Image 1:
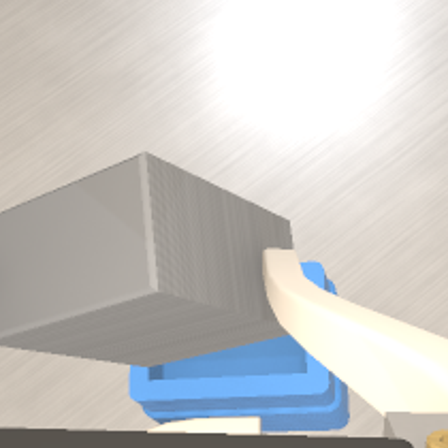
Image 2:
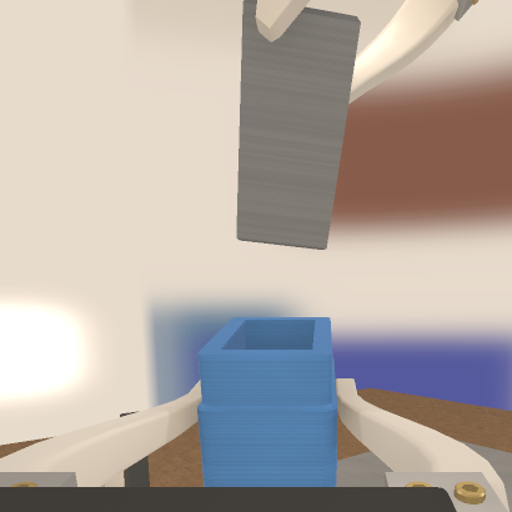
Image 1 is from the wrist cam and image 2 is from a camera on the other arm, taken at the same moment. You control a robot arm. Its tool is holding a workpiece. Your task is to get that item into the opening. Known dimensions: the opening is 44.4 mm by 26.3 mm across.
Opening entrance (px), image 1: (225, 330)
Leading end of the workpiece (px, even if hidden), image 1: (217, 297)
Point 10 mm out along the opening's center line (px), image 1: (217, 319)
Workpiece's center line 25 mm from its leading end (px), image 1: (153, 279)
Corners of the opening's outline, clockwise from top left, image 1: (151, 292), (303, 281), (307, 373), (148, 380)
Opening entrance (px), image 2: (274, 332)
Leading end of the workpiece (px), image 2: (283, 219)
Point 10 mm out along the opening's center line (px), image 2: (273, 302)
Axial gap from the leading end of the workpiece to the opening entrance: 35.7 mm
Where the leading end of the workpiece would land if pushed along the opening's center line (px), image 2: (286, 328)
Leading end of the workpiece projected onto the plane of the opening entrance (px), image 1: (248, 341)
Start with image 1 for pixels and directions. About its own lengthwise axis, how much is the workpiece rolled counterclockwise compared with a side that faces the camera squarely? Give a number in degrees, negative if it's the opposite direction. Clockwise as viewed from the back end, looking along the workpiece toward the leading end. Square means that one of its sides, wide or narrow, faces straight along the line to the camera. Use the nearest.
26
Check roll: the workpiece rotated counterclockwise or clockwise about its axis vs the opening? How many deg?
4° counterclockwise
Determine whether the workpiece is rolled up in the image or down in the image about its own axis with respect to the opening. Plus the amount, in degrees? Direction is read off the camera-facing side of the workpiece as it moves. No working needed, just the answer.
4° up
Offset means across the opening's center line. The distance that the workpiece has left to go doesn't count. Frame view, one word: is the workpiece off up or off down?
down
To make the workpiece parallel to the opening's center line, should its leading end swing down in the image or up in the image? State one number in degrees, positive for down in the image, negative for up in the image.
7
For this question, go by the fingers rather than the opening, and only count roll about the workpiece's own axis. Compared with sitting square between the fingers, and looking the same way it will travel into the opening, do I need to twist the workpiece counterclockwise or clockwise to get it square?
clockwise
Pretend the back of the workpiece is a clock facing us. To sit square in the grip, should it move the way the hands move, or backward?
It should move the way the hands move, 8°.
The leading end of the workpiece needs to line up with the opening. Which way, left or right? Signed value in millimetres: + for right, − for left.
-6.3
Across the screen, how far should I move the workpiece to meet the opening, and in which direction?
6.3 mm to the left
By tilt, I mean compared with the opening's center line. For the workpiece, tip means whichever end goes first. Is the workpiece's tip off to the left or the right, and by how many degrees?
The right, 20°
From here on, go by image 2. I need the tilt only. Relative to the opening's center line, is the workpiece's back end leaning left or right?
Right
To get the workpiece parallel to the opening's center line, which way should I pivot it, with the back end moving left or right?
Left
